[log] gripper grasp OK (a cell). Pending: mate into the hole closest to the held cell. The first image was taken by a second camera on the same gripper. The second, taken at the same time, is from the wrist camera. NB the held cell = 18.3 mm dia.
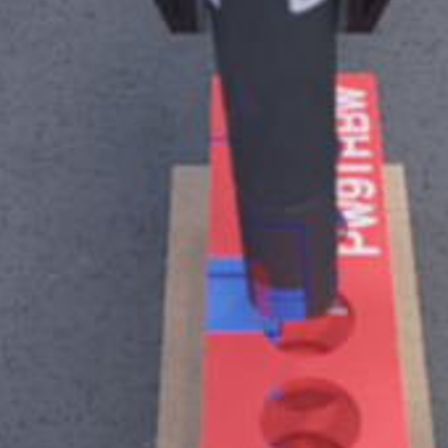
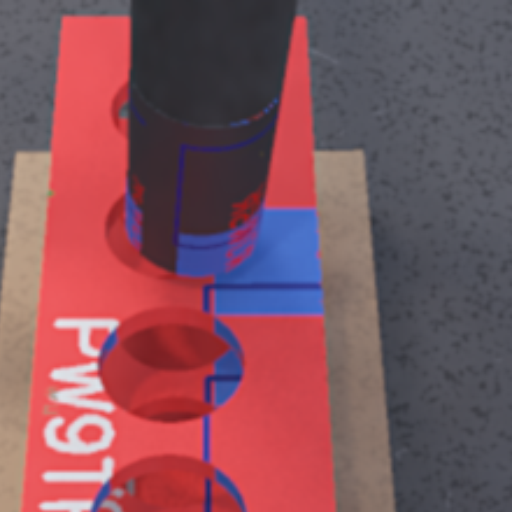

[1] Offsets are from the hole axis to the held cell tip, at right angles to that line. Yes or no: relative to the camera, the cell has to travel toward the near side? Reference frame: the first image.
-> Yes
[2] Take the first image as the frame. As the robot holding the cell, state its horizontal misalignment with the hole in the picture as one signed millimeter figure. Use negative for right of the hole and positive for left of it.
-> +3.1 mm
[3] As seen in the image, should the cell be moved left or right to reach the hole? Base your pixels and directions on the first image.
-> Right
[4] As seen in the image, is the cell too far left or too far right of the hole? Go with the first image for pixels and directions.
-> Too far left
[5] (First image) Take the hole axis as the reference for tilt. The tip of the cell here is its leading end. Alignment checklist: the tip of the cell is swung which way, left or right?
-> right
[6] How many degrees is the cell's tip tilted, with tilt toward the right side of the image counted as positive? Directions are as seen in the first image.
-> 4.9°
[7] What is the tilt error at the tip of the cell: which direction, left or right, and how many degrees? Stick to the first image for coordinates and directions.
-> Right, 4.9°
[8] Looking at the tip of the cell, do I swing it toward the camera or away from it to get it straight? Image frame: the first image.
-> Away
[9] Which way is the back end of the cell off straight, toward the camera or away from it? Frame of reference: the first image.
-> Away from the camera, by 4.3°.
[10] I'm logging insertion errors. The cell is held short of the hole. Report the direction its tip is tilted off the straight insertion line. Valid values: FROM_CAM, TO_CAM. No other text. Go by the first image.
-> TO_CAM
